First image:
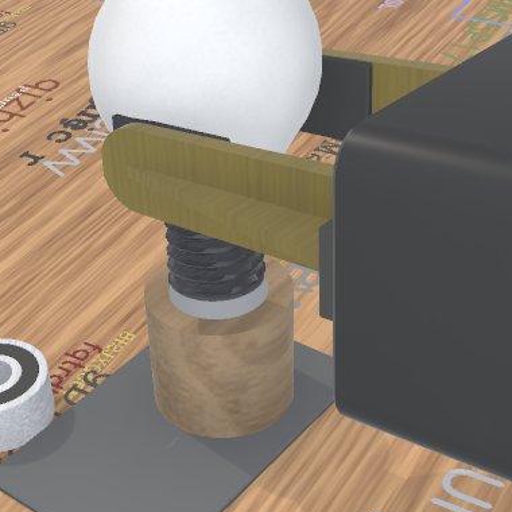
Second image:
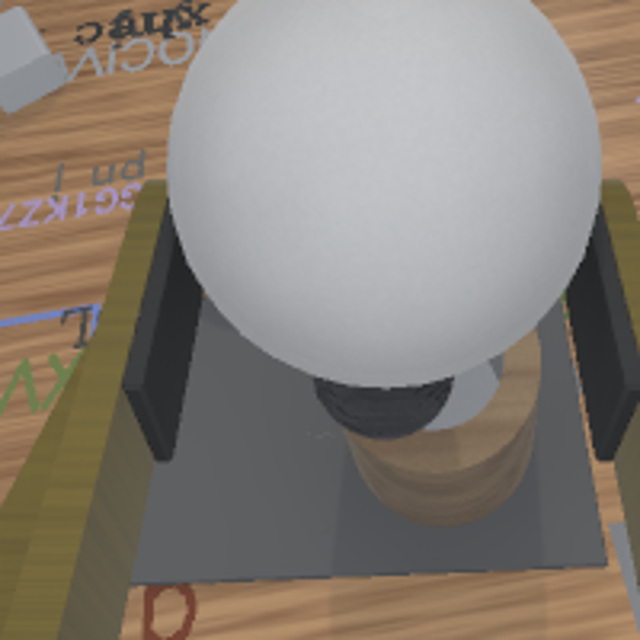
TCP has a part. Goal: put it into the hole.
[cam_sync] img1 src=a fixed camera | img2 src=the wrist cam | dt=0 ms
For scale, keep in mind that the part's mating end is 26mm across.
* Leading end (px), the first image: (216, 279)
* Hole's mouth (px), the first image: (218, 289)
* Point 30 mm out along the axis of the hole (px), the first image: (213, 196)
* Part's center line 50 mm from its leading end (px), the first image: (206, 98)
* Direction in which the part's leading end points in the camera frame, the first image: [0.10, 0.86, 0.50]
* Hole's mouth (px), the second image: (431, 352)
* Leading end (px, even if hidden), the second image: (384, 367)
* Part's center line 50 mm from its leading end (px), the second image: (384, 195)
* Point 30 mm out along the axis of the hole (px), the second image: (422, 280)
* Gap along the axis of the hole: 10.8 mm
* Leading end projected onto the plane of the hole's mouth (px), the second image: (389, 390)
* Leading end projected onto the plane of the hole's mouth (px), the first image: (218, 312)
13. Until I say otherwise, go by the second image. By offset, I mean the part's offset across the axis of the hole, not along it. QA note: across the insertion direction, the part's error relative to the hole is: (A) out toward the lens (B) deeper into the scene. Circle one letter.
A
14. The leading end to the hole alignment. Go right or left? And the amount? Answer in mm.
Right, 9.2 mm
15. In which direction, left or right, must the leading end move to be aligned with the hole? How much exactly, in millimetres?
Right, 9.2 mm
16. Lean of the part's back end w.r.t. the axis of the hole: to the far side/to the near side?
Far side
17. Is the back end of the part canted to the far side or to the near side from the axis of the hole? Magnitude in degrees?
Far side, 4°
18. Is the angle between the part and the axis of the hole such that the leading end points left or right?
Left
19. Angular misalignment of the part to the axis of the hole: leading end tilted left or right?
Left
